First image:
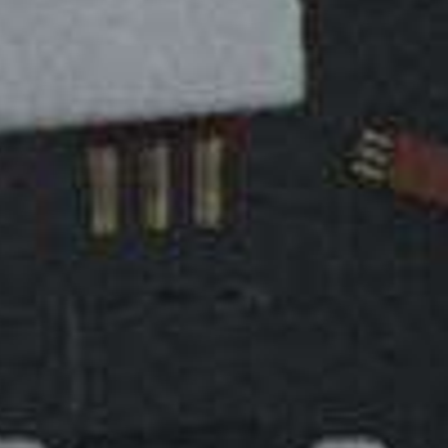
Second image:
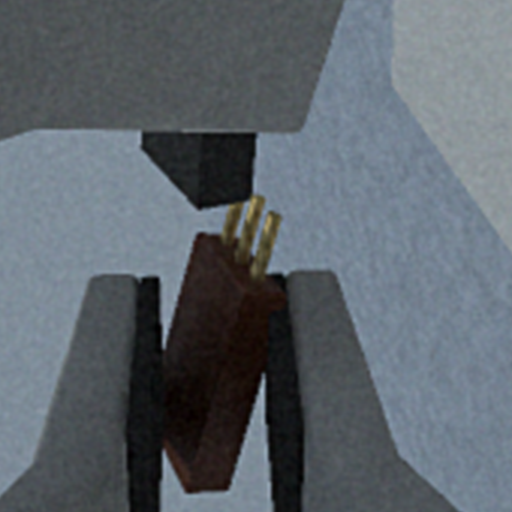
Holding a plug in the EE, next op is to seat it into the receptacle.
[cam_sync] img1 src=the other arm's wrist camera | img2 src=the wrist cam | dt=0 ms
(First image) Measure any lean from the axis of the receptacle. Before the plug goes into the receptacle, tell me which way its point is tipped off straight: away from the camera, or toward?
Away
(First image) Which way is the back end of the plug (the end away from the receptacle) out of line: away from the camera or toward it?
Toward it
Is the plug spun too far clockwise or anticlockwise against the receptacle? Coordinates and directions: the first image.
anticlockwise
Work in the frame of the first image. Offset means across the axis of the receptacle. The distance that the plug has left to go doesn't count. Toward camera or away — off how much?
6.9 mm away from the camera.
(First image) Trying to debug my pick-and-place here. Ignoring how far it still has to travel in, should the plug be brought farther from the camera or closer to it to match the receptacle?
Closer
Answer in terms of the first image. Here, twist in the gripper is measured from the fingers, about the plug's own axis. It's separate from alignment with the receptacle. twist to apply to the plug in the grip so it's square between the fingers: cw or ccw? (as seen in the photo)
ccw
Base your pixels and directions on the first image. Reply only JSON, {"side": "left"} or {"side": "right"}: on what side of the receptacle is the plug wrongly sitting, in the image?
{"side": "left"}
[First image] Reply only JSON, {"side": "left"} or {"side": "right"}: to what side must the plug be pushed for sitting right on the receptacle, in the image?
{"side": "right"}
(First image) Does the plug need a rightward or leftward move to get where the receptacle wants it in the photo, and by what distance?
Rightward, 0.7 mm
